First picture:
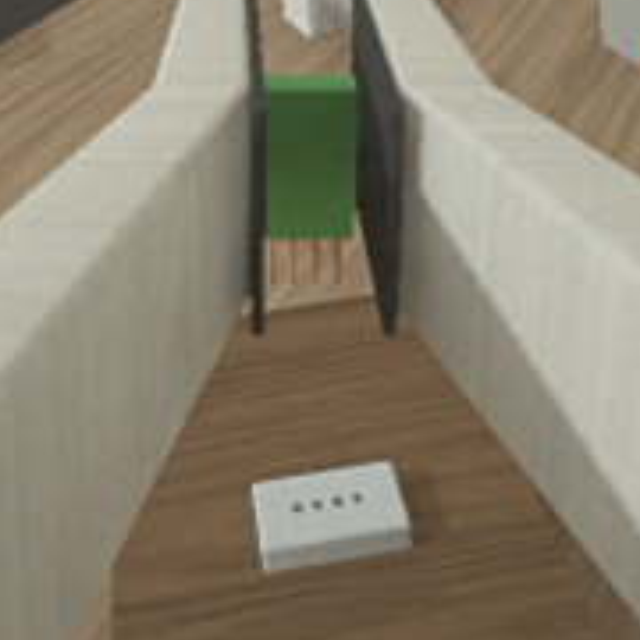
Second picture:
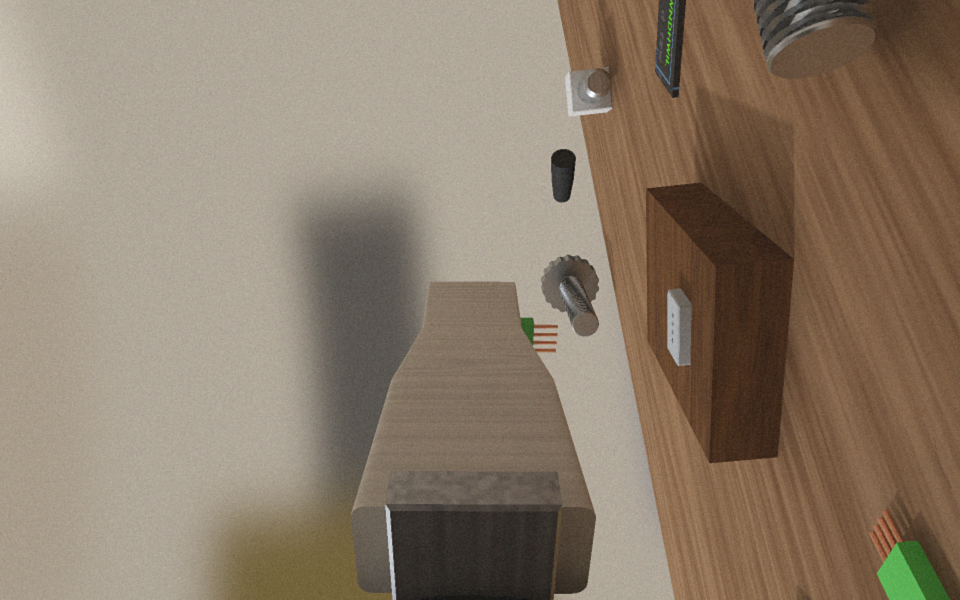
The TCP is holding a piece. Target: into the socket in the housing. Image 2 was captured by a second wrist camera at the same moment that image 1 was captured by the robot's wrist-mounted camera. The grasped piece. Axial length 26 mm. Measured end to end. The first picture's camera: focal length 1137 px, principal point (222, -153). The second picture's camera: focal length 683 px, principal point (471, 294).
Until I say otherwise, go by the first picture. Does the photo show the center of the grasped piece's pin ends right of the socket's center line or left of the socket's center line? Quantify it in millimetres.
0.0 mm
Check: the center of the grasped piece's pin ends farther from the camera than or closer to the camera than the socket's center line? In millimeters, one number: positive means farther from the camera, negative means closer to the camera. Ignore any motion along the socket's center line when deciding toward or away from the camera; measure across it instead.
0.2
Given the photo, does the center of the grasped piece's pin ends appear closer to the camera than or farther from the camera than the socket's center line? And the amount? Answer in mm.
farther, 0.2 mm
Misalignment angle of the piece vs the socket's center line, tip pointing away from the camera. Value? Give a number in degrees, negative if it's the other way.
-0.5
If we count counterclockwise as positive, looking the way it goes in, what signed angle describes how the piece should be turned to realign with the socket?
5.0°
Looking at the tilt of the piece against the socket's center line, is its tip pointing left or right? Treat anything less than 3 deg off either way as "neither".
left
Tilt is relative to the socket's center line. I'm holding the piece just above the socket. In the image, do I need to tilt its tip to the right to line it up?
Yes
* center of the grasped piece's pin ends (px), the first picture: (303, 282)
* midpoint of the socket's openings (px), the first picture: (328, 502)
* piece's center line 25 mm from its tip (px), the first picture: (307, 86)
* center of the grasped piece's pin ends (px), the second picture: (556, 338)
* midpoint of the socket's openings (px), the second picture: (672, 327)
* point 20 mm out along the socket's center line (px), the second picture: (597, 335)
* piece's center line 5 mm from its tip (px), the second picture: (538, 338)
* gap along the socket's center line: 30.9 mm
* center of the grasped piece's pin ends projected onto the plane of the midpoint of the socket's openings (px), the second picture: (672, 327)
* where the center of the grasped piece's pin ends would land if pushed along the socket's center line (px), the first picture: (328, 501)
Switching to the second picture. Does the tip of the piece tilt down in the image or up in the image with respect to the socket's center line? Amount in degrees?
down, 5.9 deg
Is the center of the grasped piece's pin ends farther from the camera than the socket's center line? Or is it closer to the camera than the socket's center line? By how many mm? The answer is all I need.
farther, 0.2 mm
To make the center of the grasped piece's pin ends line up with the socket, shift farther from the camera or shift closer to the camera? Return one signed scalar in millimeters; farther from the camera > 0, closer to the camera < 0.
-0.2
